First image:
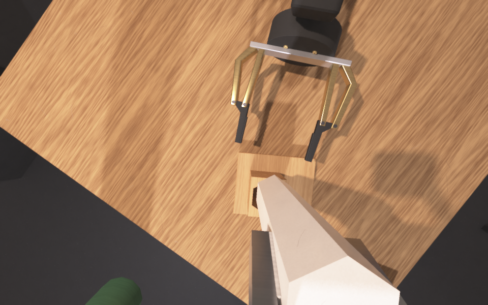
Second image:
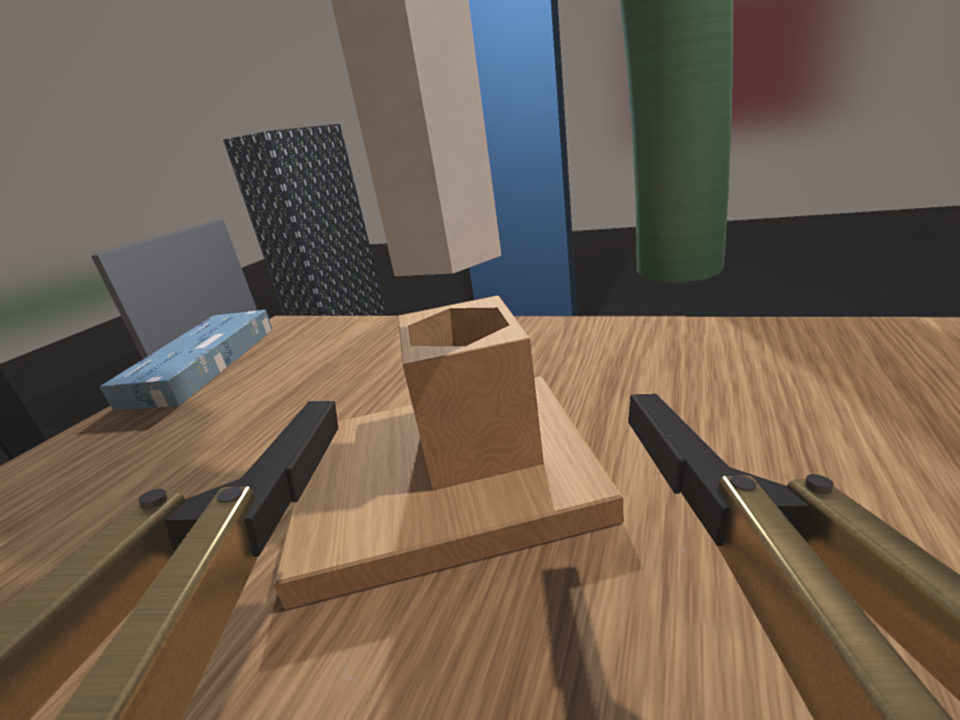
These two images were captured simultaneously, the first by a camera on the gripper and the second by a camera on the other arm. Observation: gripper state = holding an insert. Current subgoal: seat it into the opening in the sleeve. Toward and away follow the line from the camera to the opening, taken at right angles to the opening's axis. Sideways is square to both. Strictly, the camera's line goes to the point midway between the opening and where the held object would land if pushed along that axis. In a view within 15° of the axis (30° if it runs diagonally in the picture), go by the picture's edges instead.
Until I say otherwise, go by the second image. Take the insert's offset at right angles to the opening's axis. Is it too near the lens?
Yes
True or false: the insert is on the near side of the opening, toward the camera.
True
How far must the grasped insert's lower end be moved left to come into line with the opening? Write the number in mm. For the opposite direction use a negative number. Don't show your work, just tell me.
0
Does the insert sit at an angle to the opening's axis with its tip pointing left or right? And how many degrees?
0°
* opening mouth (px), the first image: [267, 198]
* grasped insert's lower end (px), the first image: [272, 192]
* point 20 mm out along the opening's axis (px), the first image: [269, 203]
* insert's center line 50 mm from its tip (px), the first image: [281, 208]
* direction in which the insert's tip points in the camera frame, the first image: [0.00, -0.04, 1.00]
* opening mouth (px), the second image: [456, 325]
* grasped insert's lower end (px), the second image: [444, 258]
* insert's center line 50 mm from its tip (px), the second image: [415, 98]
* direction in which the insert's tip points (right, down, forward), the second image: [0.15, 0.89, 0.43]
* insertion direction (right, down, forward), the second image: [0.15, 0.89, 0.43]
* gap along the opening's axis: 32 mm
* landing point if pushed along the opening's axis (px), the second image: [459, 340]
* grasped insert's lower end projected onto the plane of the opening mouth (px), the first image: [269, 186]
